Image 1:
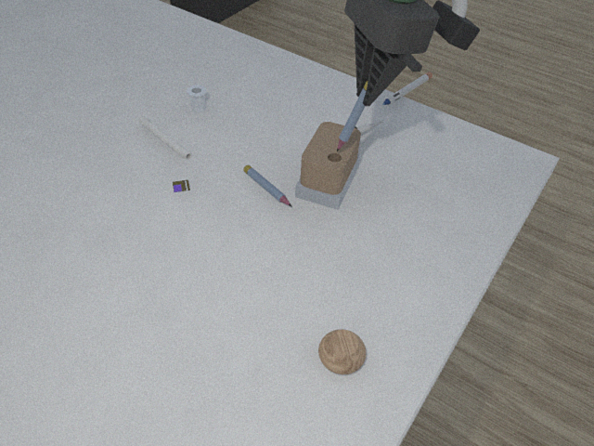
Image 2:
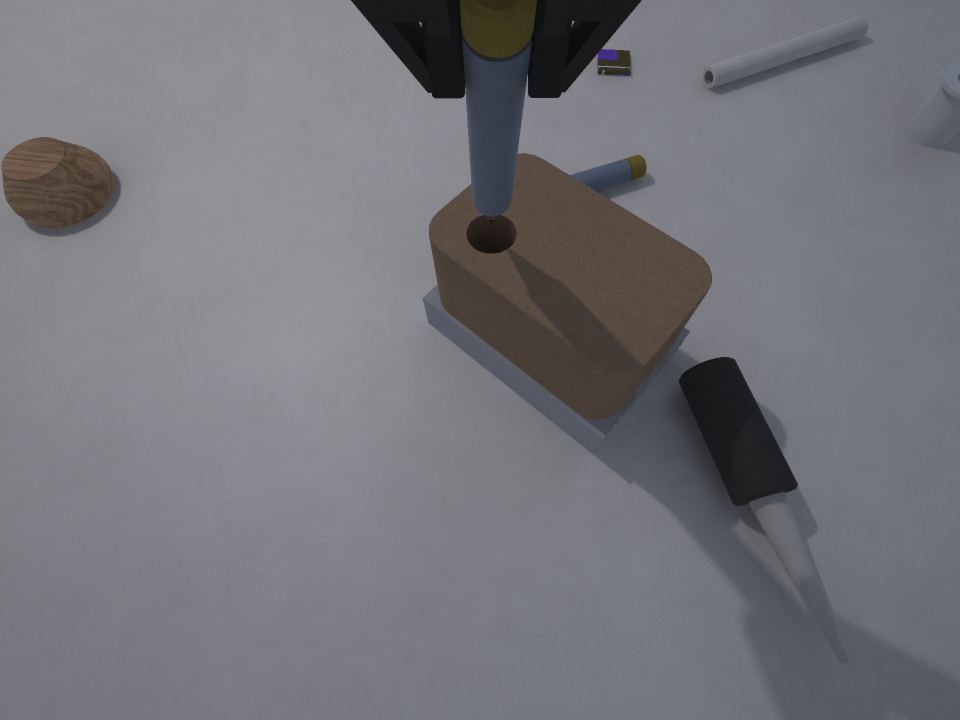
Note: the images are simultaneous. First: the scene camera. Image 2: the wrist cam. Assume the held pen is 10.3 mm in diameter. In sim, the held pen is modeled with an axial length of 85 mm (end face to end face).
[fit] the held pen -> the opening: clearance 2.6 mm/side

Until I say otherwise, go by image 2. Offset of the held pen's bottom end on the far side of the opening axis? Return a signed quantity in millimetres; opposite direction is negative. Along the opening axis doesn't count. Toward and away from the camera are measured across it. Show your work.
Image 2: bottom at (491, 220), opening at (491, 233)
Image 1: bottom at (337, 151), opening at (334, 157)
Let g be the gap along the axis, d the offset away from image 2's camera, and s the offset to the right in image 2
s ≈ -0.1 mm
In image 2 it looks 3.7 mm out along the axis: 0.64 g + 0.77 d = 3.7
In image 1 it looks 7.0 mm out along the axis: 0.77 g - 0.29 d + 0.56 s = 7.0
Solving: g = 8.4 mm, d = -2.1 mm
=> -2.1

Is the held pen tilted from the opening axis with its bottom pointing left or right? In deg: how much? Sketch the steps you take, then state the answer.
Bottom at (491, 220)
50 mm back along its center line: (494, 128)
If it were straight, that would be at (489, 54)
The difference has a component of 3.9 px right
At about 4.99 px/mm, that's 3.9 / 4.99 = 0.8 mm
Its tail end leans asin(0.8 / 50) = 1° that way, so its bottom points left
=> 1 degree left

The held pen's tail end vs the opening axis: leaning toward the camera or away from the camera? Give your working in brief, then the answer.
If it were straight, the held pen would be seen about 41° from end-on
It's seen about 20° from end-on
Its tail end leans 41 - 20 = 21° toward the camera, so its bottom points away from the camera
=> Toward
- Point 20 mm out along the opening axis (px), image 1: (336, 143)
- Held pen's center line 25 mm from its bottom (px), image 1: (346, 132)
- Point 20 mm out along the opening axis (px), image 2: (491, 185)
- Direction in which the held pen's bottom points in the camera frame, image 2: [-0.01, 0.10, 1.00]
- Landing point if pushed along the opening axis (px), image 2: (491, 238)
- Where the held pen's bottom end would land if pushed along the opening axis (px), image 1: (336, 157)
